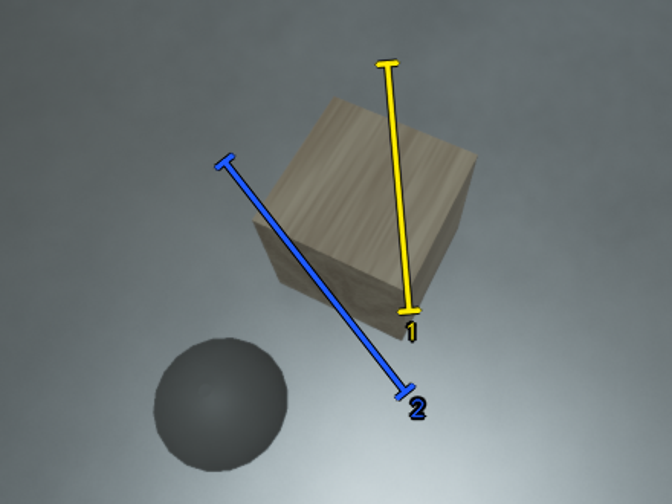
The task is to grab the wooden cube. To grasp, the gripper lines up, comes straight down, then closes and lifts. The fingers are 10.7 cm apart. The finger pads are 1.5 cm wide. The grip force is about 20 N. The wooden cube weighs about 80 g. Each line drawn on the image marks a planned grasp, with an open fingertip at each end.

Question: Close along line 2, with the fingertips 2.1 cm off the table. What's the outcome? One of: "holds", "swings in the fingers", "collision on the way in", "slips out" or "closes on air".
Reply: holds
